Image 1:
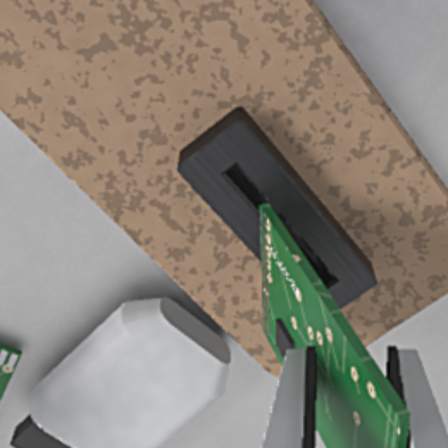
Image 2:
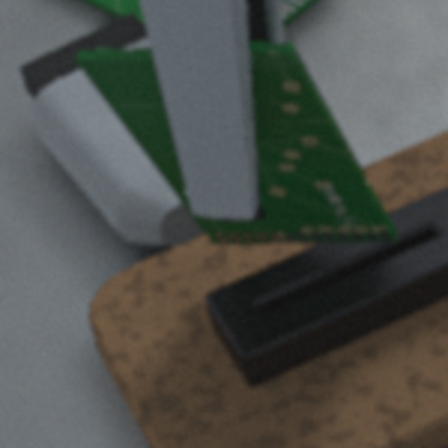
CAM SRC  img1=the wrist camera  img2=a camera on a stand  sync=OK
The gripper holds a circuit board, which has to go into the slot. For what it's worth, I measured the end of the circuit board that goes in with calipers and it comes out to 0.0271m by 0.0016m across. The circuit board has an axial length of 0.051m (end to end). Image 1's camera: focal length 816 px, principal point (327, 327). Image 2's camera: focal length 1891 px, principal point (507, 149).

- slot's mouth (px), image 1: (282, 230)
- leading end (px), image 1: (265, 270)
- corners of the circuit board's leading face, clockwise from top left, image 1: (259, 204), (268, 202), (270, 329), (262, 331)
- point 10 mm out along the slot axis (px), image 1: (286, 258)
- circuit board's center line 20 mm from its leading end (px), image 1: (307, 341)
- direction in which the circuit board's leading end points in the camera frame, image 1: [-0.38, -0.60, 0.70]
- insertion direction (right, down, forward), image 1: [-0.10, -0.55, 0.83]
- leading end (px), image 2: (305, 239)
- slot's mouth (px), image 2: (349, 267)
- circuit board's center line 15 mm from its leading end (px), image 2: (273, 191)
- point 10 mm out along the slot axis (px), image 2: (341, 218)
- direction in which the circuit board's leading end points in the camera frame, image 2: [0.19, 0.47, 0.86]
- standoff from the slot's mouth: 1.8 mm
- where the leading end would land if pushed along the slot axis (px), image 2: (306, 247)
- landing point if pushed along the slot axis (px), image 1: (265, 265)
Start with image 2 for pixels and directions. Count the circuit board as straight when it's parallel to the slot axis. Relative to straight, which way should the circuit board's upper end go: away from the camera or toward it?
Its upper end should go away from the camera.
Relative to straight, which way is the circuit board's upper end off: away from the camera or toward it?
Its upper end is off toward the camera.
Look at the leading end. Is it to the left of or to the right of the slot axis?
left
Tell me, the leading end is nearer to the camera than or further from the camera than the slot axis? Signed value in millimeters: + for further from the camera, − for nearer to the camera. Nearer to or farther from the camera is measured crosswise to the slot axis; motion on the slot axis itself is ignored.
5.2
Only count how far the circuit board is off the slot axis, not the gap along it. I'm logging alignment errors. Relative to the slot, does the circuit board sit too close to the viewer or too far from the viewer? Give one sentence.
It sits too far from the viewer.
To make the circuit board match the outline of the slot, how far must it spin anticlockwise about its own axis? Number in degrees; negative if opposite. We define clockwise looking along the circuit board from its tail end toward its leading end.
36
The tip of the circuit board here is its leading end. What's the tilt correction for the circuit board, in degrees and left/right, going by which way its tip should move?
11° left
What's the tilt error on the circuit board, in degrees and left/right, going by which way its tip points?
11° right
